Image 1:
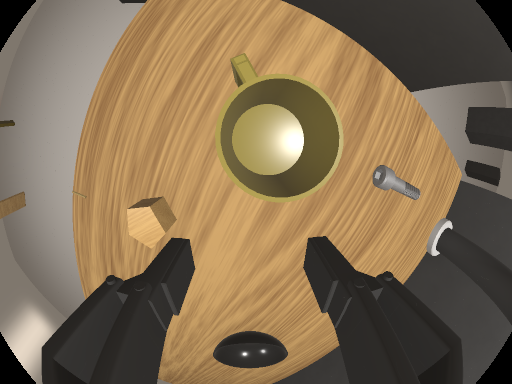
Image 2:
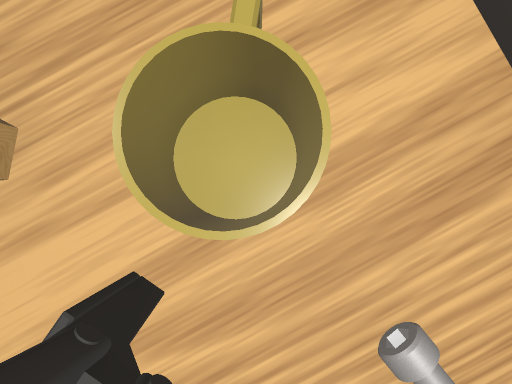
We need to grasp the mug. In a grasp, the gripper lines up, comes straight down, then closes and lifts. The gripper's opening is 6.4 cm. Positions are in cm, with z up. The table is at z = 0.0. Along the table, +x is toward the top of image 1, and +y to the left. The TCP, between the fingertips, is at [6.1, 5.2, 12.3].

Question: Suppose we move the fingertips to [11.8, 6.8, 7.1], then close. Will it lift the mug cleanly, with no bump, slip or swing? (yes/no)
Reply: yes

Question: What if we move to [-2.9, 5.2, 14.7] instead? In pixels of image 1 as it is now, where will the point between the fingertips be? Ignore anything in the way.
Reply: [252, 360]

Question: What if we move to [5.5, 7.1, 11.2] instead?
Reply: [218, 253]
